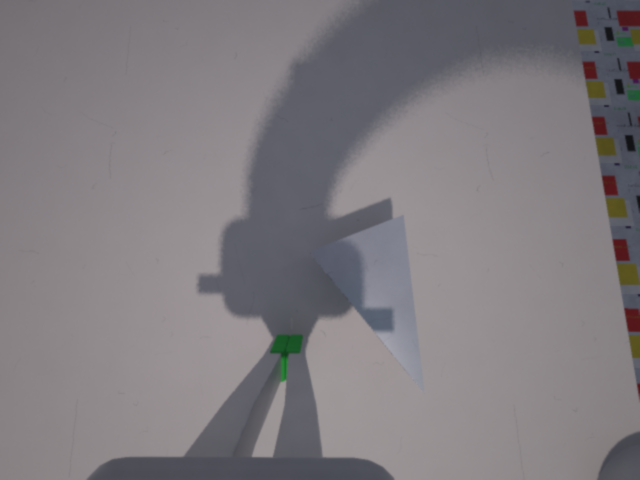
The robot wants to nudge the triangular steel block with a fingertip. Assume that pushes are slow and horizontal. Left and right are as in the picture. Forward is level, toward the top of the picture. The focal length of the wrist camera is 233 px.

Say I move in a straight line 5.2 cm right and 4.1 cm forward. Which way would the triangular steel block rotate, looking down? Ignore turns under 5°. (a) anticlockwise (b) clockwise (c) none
c

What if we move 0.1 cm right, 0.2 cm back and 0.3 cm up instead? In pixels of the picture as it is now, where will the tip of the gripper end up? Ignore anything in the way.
(290, 352)

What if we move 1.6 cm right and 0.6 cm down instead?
(313, 346)

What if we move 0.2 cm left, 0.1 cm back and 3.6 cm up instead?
(276, 372)

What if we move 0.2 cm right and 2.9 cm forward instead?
(293, 304)
